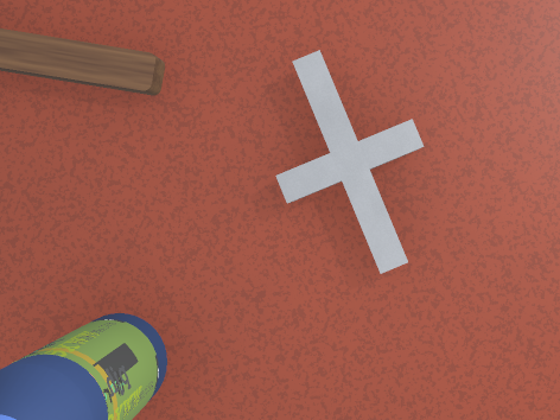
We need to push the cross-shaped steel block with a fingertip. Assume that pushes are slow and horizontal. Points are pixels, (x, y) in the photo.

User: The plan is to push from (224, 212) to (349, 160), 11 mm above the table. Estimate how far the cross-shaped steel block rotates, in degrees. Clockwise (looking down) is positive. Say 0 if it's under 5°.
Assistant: 0
